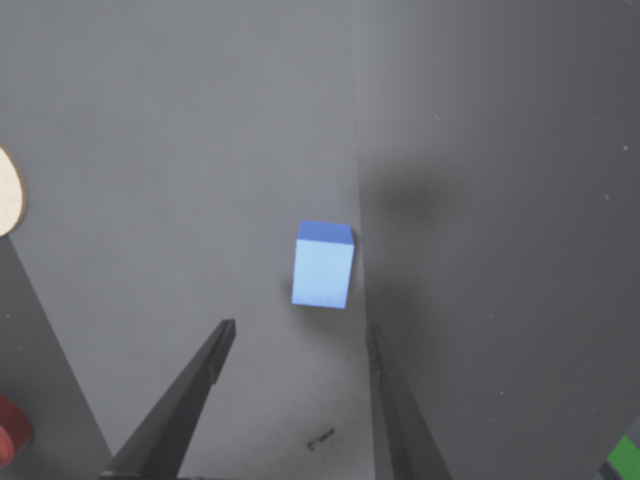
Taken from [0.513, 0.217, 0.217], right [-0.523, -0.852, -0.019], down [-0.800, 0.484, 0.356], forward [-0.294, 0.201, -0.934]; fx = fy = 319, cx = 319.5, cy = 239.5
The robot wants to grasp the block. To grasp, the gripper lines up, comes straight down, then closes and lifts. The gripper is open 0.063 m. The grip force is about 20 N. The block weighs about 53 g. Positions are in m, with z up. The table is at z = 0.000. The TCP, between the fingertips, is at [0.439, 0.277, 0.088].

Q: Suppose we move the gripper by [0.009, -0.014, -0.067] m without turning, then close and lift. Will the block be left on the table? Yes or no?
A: No
